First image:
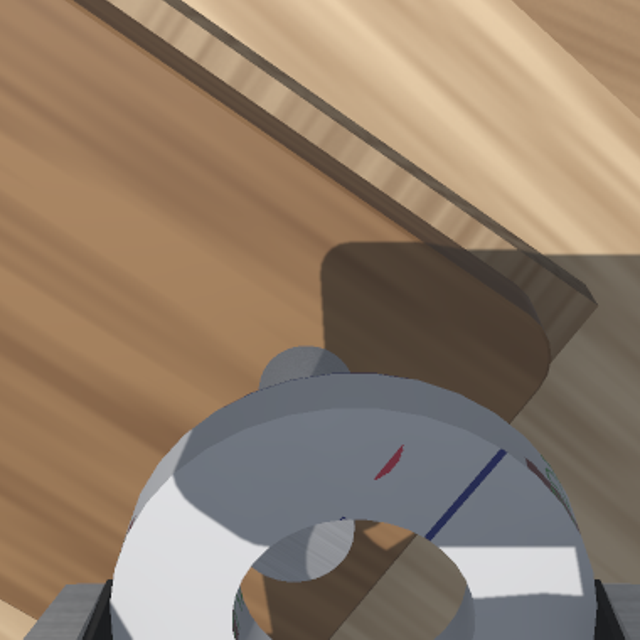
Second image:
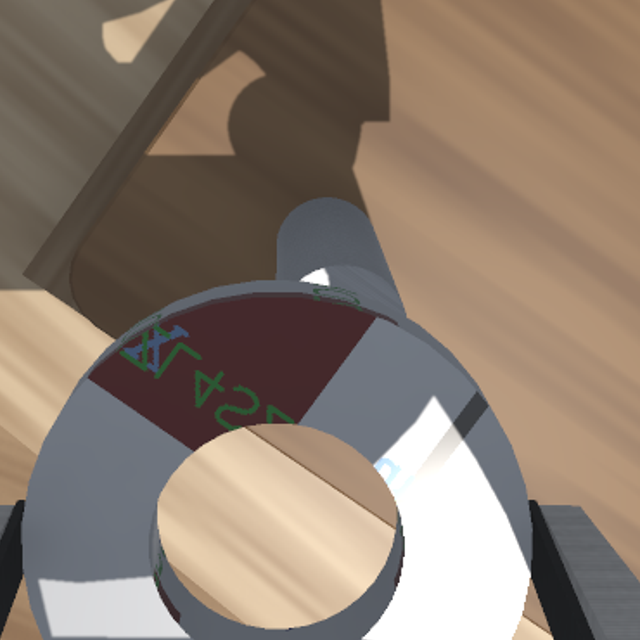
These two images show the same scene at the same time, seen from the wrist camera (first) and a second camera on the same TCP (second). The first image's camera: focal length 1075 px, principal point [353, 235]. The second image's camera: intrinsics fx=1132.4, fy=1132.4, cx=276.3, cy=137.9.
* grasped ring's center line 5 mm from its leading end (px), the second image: [276, 537]
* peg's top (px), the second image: [342, 329]
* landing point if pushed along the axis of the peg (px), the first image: [353, 455]
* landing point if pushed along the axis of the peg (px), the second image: [276, 415]
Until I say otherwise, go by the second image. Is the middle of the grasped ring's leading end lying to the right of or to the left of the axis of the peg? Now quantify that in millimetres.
left, 8.4 mm
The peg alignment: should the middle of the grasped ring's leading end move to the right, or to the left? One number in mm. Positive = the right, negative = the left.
+8.4
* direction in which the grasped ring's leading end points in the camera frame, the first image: [-0.01, -0.34, 0.94]
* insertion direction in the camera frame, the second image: [0.00, -0.14, 0.99]
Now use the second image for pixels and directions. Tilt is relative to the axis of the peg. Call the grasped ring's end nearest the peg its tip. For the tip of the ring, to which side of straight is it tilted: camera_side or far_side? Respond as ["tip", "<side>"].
["tip", "far_side"]
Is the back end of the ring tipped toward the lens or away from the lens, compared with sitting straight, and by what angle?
Toward the lens, 3°
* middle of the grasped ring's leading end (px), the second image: [277, 514]
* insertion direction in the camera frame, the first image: [0.00, -0.29, 0.96]
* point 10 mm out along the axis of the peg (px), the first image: [288, 576]
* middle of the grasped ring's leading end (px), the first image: [353, 575]
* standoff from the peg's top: 24.9 mm
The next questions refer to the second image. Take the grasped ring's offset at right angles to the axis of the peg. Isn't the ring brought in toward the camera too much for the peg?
No
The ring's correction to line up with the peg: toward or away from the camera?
Toward
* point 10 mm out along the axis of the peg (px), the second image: [347, 358]
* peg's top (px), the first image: [293, 529]
